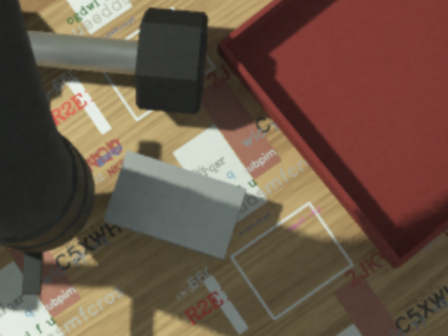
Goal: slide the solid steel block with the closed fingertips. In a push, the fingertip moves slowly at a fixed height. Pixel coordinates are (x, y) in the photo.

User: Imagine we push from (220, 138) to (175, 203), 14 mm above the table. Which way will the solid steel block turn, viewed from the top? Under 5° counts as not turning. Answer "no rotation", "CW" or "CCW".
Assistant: no rotation
